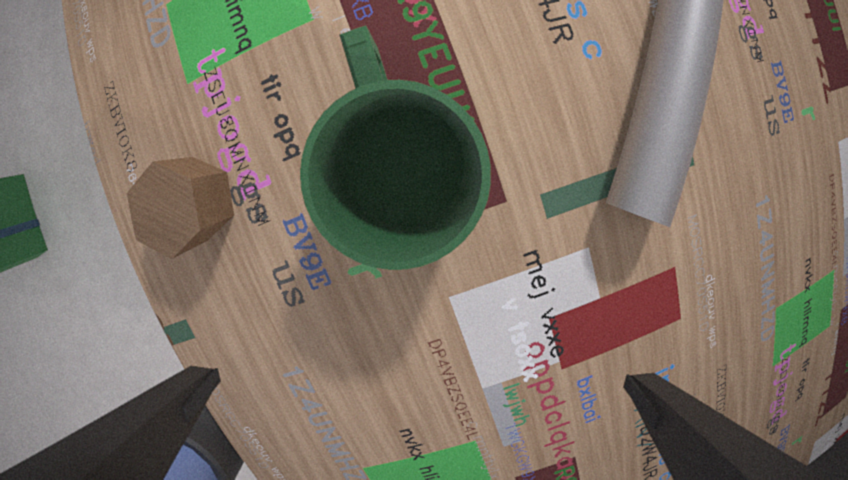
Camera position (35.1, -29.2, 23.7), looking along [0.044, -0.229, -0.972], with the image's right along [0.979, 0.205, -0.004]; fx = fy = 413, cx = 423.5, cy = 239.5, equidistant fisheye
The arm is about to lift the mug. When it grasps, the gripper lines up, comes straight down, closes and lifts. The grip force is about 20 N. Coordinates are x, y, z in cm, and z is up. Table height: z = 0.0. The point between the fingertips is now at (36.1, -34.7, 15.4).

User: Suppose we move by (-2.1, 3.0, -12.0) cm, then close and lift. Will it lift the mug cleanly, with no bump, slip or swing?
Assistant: Yes

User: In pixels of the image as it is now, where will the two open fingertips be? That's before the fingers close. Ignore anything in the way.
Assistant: (292, 188) and (498, 190)

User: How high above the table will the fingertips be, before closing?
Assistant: 3.4 cm
